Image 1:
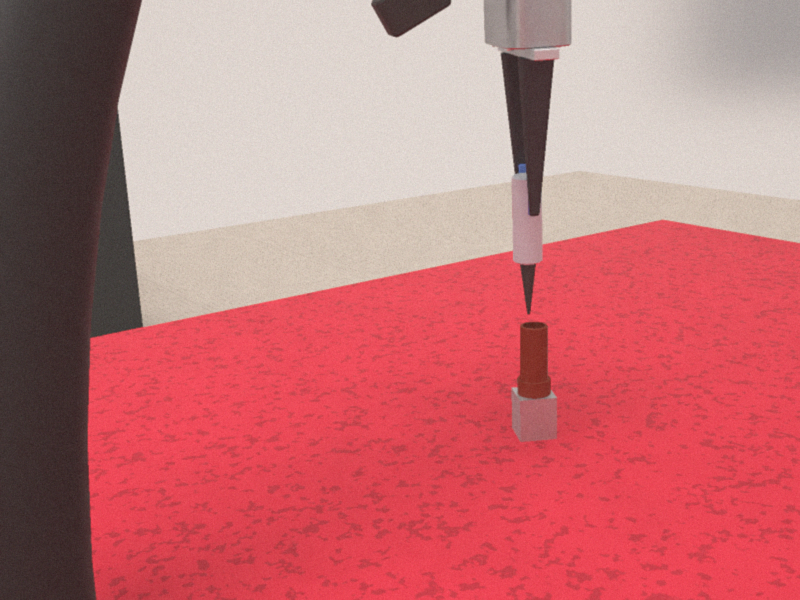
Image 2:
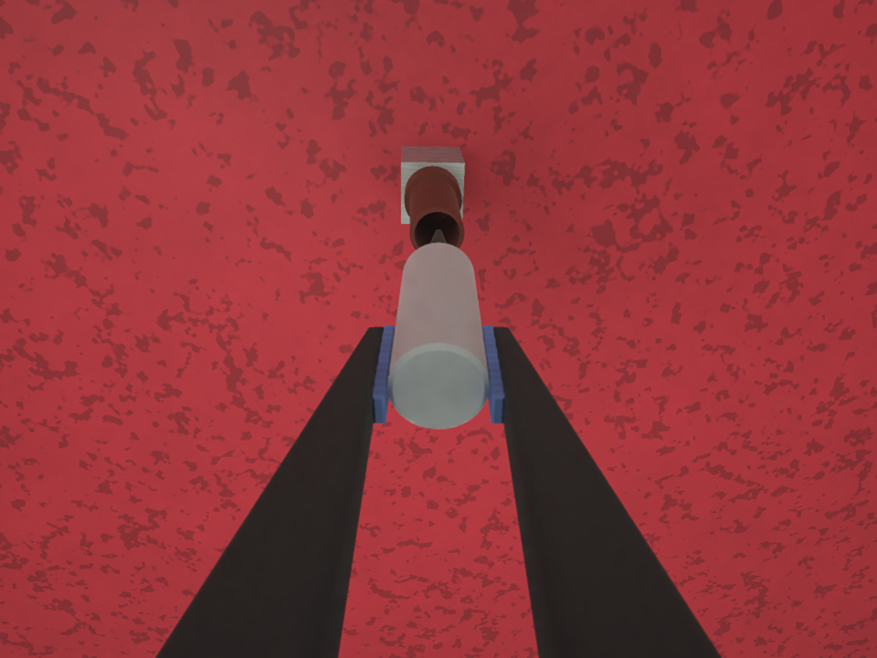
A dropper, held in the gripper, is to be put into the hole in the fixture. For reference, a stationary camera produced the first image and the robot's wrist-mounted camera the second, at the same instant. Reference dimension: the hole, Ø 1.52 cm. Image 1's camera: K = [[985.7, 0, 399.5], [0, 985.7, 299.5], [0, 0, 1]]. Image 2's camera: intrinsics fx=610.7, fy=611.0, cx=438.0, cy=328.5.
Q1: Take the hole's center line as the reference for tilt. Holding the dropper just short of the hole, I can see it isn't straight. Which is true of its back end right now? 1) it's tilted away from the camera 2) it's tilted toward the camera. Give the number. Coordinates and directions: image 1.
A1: 2
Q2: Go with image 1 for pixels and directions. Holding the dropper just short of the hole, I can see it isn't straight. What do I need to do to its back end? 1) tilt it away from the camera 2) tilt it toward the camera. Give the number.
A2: 1
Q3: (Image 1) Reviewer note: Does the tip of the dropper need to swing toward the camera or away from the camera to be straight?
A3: The tip needs to swing 2.7° toward the camera.
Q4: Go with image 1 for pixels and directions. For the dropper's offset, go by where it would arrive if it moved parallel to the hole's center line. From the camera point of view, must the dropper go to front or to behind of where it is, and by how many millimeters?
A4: To behind, 0.8 mm
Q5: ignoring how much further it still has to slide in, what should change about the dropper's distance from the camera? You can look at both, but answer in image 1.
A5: make it farther
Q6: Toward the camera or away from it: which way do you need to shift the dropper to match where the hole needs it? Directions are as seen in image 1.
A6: Away
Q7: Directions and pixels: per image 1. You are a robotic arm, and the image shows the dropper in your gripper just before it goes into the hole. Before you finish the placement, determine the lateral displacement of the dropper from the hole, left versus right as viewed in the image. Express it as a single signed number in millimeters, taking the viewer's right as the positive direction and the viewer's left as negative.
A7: -3.3 mm
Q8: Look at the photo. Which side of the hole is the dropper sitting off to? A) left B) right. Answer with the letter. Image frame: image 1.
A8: A
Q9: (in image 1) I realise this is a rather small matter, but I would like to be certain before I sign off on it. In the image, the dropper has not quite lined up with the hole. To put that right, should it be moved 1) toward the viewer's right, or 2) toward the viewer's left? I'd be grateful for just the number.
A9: 1
